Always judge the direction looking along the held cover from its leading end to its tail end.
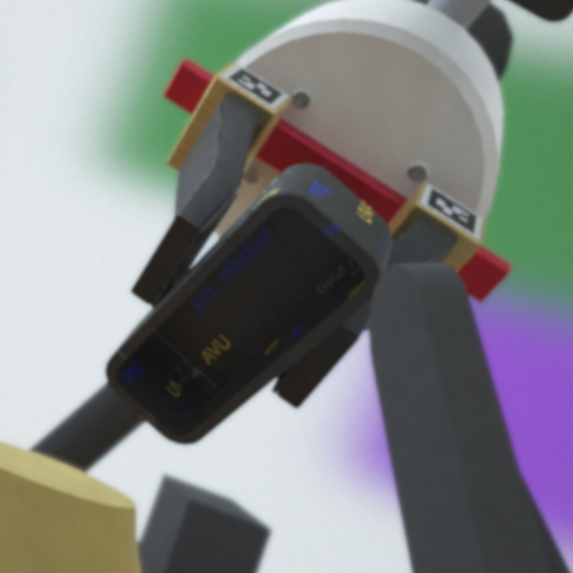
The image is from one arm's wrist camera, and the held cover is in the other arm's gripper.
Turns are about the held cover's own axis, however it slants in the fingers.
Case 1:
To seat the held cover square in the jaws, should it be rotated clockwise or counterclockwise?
counterclockwise
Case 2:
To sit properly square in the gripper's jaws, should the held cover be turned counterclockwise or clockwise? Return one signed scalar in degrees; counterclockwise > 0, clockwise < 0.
9
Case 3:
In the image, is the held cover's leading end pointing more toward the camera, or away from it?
toward
